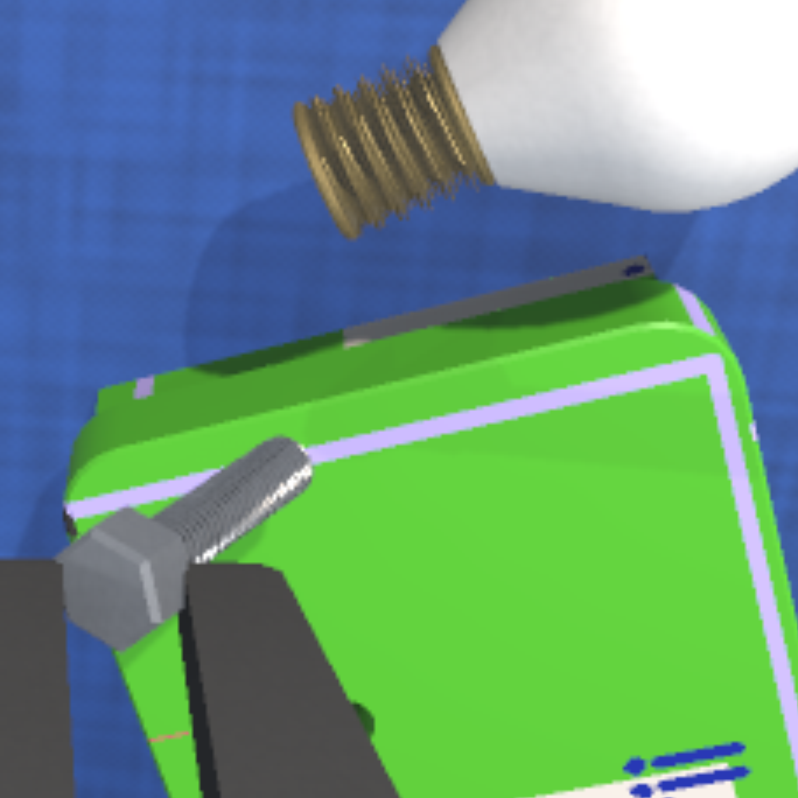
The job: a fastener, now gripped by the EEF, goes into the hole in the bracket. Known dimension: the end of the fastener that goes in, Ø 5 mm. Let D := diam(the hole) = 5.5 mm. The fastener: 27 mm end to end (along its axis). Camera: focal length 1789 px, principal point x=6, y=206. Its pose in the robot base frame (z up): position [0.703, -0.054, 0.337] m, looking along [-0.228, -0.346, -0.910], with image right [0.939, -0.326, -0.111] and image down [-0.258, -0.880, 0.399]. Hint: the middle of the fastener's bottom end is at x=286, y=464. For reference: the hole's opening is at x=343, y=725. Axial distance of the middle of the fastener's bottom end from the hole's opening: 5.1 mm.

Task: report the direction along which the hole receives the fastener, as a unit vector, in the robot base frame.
[0.00, 0.00, -1.00]
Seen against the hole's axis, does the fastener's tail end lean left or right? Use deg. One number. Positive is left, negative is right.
28
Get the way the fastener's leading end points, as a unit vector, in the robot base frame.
[0.42, -0.28, -0.86]
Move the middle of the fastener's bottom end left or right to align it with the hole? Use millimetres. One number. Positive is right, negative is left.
3
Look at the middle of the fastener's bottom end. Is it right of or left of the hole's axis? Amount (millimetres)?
3 mm left
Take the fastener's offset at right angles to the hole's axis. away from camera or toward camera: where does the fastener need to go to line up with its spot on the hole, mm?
away from camera, 30 mm
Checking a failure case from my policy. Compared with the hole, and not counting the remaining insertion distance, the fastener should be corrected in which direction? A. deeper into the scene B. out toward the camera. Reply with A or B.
A
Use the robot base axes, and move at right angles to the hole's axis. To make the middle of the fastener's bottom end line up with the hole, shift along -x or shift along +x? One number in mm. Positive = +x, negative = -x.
-3
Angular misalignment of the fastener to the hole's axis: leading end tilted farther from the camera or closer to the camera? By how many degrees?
12° farther
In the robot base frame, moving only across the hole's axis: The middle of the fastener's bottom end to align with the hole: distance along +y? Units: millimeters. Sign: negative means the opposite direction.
-30
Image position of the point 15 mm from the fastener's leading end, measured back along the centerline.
x=190, y=532
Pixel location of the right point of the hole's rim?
x=375, y=724
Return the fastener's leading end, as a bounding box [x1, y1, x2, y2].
[259, 435, 314, 493]
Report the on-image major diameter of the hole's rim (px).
63
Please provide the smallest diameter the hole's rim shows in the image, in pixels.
50
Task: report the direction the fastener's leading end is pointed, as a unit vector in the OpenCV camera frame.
[0.58, -0.21, 0.78]
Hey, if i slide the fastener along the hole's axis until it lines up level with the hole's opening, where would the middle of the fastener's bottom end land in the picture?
x=284, y=431
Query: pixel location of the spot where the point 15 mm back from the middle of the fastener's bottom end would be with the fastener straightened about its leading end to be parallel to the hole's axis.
x=292, y=576
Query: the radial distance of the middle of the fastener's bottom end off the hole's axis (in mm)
30
